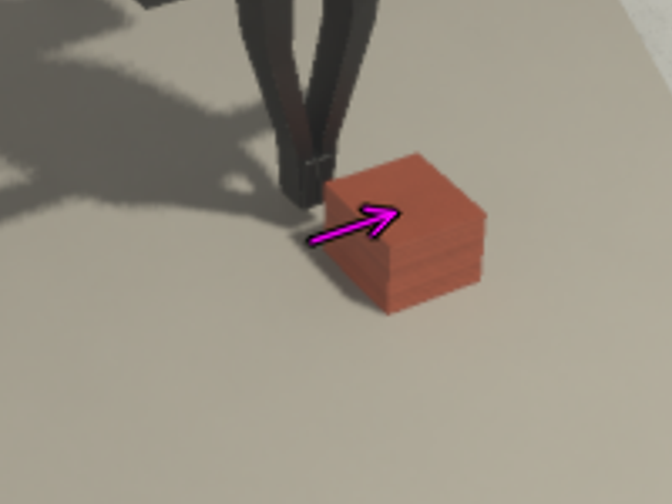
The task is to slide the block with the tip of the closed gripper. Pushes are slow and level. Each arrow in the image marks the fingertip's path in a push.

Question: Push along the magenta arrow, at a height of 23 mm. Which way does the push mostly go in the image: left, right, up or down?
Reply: right

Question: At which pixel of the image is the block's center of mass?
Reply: (402, 232)

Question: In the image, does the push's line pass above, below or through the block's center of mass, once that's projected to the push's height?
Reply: Through it

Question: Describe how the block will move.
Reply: It slides along with almost no turn.
